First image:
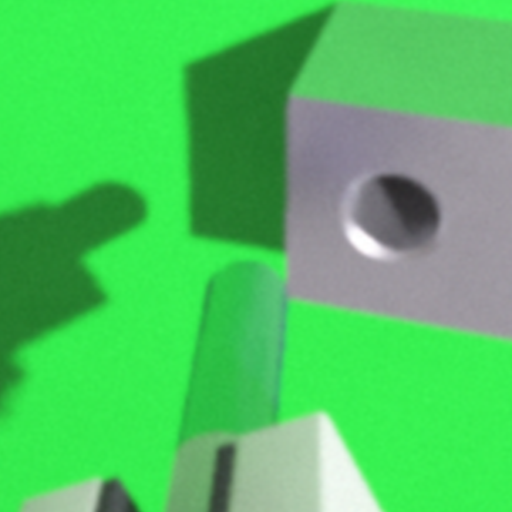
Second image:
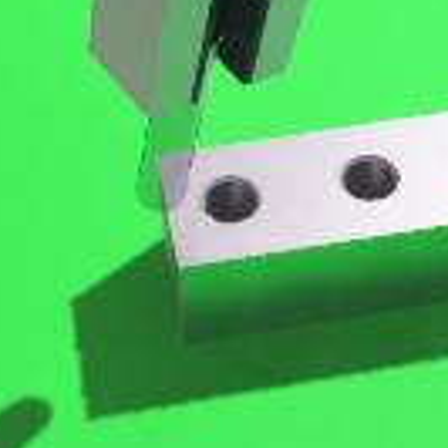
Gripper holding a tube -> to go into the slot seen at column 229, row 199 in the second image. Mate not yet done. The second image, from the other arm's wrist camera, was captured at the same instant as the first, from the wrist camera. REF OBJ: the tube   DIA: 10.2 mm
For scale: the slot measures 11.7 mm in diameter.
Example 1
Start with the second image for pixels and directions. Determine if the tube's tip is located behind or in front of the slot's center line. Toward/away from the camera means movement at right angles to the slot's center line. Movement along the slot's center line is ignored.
in front
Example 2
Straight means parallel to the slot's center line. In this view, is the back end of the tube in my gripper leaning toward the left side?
No
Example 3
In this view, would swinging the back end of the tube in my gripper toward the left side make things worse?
No
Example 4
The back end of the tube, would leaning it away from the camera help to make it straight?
No
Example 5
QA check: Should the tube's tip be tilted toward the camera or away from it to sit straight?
The tip should be tilted 3° away from the camera.
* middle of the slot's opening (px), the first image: [393, 217]
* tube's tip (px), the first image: [247, 290]
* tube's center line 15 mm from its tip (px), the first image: [236, 373]
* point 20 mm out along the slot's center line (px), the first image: [360, 317]
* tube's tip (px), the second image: [159, 195]
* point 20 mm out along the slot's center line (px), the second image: [227, 136]
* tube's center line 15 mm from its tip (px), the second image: [169, 144]
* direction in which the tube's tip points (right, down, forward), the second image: [-0.19, 0.67, 0.72]
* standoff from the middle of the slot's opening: 11.9 mm
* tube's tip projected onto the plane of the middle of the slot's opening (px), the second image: [162, 231]
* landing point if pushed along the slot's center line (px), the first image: [273, 235]
